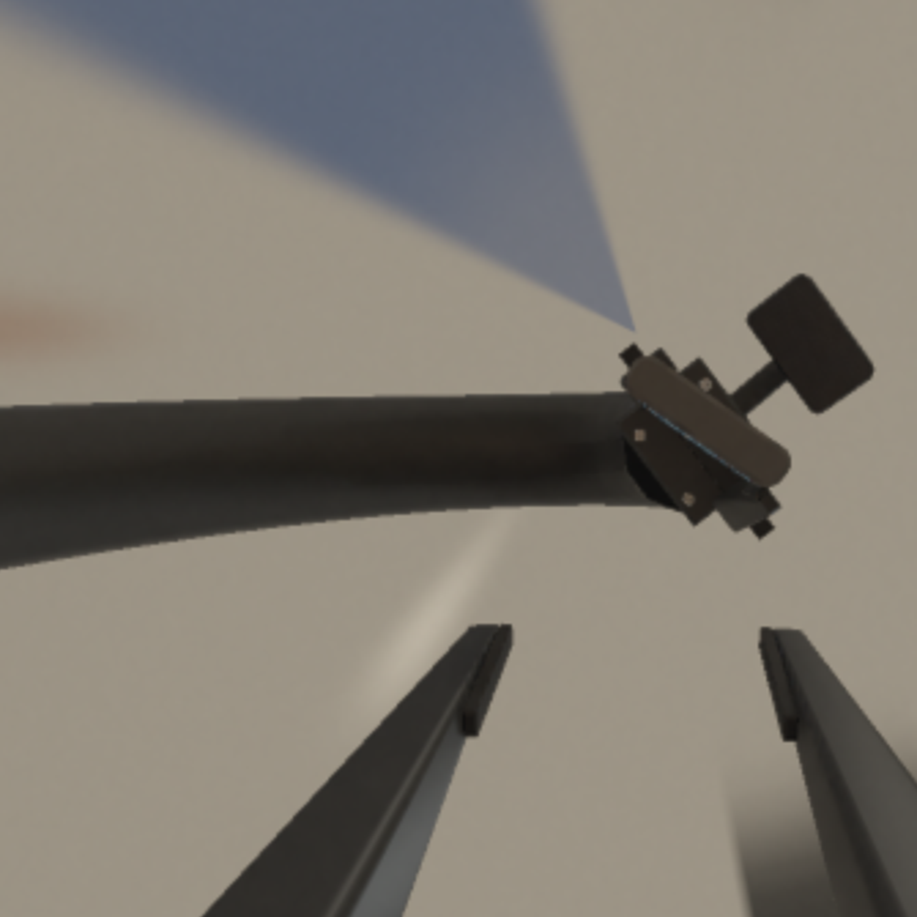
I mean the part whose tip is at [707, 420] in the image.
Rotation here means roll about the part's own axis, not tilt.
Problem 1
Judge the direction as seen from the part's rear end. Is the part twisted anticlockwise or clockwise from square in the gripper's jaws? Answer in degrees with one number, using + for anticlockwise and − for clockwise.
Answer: -17
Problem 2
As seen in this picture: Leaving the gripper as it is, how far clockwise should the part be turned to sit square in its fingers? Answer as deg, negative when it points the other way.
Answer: 17
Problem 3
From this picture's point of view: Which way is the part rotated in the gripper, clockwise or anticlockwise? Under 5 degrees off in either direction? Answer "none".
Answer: anticlockwise
